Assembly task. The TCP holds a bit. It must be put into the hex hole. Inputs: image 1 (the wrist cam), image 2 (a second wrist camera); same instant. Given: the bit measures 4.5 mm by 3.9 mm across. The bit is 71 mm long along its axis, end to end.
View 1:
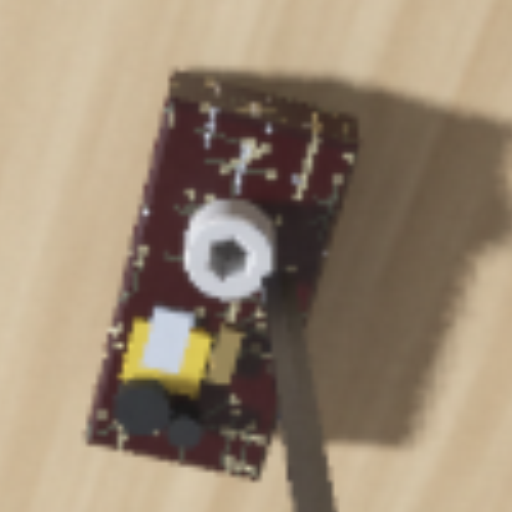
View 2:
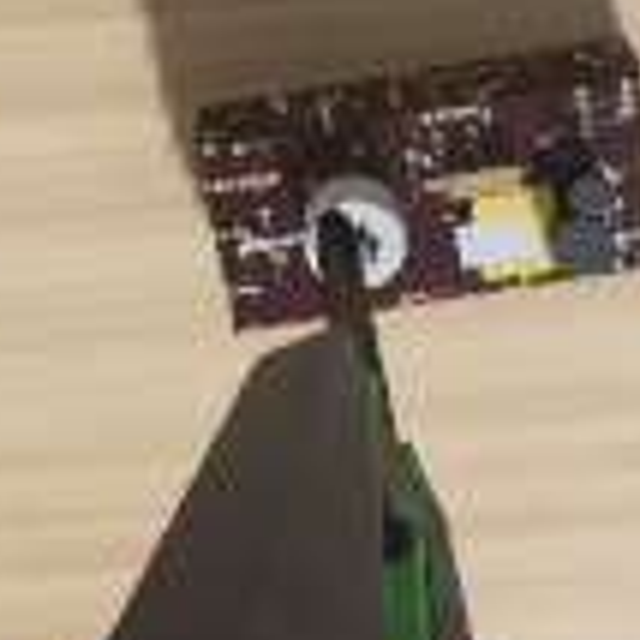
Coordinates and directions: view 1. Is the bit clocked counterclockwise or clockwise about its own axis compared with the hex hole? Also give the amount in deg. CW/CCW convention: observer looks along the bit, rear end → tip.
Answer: Unclear from this view: somewhere between 3° counterclockwise and 37° counterclockwise. I'd look again from closer, or from another side.

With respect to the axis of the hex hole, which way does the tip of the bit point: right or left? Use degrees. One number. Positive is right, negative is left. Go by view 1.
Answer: -4

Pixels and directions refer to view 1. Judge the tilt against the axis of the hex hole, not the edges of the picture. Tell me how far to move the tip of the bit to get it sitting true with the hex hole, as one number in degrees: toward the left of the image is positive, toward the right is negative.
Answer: -4°

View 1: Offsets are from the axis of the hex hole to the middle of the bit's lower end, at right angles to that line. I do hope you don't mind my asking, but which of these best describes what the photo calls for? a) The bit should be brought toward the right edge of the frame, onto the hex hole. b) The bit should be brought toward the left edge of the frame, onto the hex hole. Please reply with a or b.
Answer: b

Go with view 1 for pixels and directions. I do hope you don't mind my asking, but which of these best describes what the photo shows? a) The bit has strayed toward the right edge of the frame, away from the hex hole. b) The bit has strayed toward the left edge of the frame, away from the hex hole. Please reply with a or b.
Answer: a

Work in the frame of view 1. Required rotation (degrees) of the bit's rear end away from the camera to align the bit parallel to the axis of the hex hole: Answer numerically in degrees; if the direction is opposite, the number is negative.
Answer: -4

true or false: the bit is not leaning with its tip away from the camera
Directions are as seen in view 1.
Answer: true
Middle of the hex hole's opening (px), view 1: [230, 259]
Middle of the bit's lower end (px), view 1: [277, 283]
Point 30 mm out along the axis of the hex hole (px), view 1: [224, 373]
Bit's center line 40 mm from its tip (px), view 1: [309, 482]
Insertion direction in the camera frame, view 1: [-0.04, -0.45, 0.89]
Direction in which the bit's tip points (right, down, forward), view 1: [-0.11, -0.52, 0.85]
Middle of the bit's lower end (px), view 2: [333, 226]
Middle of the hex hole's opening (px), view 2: [354, 244]
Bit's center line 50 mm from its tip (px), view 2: [365, 415]
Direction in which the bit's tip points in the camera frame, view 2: [-0.06, -0.28, 0.96]
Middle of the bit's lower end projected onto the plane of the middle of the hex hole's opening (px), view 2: [332, 200]
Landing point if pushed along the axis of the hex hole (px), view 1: [277, 259]

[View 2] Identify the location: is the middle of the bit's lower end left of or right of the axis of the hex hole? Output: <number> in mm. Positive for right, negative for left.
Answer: -2.2

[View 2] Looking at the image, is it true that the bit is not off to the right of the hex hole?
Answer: Yes

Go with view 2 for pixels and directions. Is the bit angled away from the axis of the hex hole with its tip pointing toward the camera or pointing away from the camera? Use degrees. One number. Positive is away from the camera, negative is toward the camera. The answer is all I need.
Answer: 5

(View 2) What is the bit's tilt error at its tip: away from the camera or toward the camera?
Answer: The tip is off by 5° away from the camera.
